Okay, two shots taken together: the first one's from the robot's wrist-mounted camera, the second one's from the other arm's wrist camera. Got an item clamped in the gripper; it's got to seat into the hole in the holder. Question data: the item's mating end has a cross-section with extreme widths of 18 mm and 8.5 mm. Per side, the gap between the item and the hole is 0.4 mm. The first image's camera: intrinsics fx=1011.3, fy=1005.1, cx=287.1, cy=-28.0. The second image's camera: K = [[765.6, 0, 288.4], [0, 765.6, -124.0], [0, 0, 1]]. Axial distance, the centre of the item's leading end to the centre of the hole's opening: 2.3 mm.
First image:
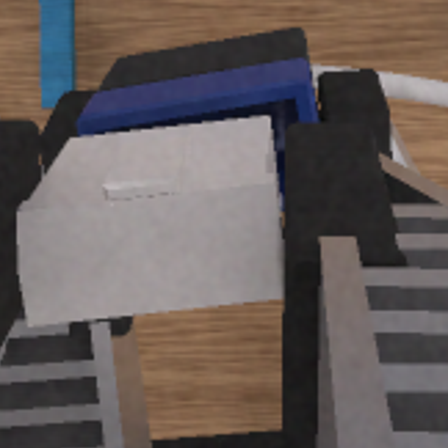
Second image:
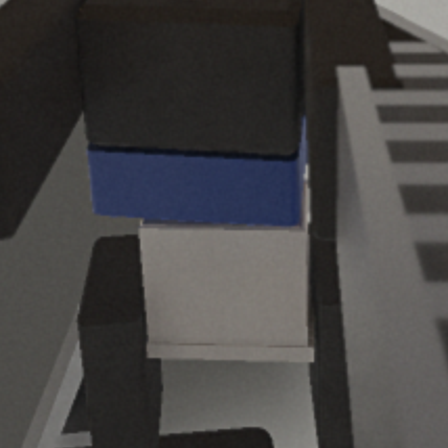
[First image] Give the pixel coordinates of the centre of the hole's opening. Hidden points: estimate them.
(203, 161)
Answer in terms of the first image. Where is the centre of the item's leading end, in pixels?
(176, 170)
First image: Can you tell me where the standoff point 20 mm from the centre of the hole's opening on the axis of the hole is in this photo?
(183, 255)
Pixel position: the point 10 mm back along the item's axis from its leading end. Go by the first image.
(162, 214)
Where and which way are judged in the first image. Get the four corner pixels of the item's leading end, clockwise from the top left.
(70, 137), (269, 114), (281, 203), (84, 225)
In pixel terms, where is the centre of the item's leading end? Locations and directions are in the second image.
(226, 200)
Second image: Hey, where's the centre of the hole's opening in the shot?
(205, 184)
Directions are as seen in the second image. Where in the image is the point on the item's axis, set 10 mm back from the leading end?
(230, 273)
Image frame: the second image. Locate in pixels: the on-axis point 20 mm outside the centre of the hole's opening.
(211, 328)
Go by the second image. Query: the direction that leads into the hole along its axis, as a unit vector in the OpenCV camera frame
[-0.01, -0.96, -0.27]
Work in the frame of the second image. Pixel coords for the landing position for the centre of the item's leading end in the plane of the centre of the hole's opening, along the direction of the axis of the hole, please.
(225, 183)
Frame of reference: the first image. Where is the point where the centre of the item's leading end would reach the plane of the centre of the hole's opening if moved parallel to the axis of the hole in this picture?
(179, 161)
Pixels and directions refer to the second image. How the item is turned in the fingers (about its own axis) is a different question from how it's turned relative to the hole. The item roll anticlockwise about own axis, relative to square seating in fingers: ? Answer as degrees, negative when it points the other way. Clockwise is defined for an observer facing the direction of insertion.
7.5
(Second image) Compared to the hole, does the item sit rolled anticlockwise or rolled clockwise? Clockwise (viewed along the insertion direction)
Clockwise
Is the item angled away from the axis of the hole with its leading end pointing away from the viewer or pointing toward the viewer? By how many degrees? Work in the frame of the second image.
0.1° away
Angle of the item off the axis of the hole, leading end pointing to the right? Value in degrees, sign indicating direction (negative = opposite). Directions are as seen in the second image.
-0.6
